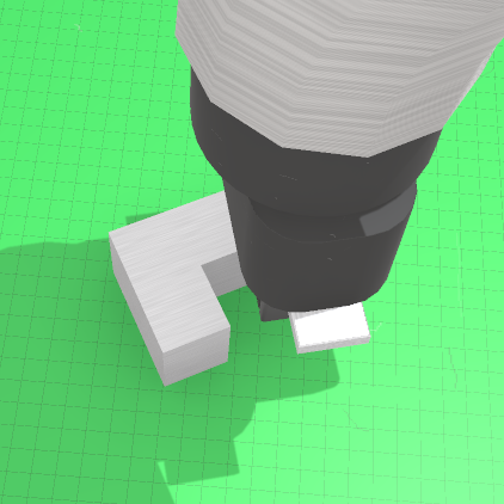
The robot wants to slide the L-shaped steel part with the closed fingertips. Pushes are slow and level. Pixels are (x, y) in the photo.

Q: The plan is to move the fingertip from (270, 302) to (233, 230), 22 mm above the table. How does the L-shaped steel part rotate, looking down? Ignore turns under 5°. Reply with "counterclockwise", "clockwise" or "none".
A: counterclockwise
